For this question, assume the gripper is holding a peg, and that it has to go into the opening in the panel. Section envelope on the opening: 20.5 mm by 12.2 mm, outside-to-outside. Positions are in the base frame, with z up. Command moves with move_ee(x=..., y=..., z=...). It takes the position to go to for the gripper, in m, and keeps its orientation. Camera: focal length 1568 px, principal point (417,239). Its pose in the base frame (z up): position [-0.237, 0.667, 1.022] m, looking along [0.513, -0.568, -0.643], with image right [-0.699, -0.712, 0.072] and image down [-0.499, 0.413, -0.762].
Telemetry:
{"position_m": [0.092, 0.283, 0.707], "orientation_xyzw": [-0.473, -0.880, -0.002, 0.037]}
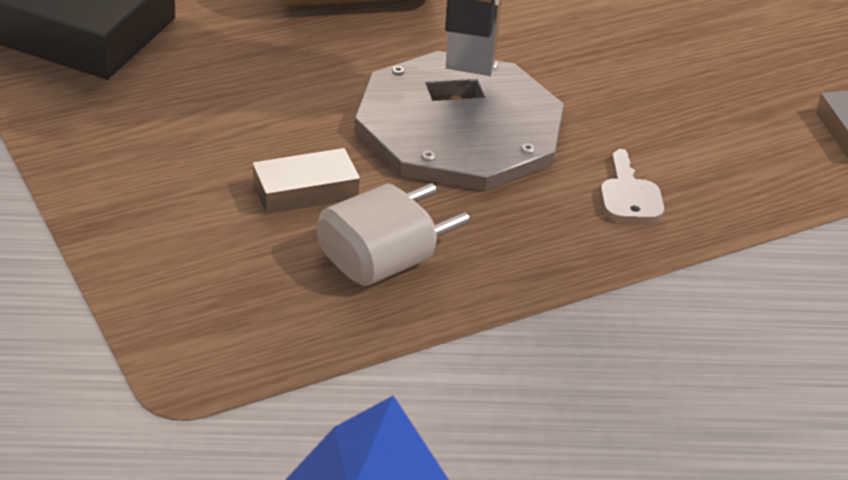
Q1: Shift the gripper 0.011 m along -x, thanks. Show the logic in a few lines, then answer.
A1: Now at [0.092, 0.283, 0.707]
Move by [-0.011, 0.000, 0.000]
x: 0.092 - 0.011 = 0.081
y: 0.283 + 0.000 = 0.283
z: 0.707 + 0.000 = 0.707
=> move_ee(x=0.081, y=0.283, z=0.707)
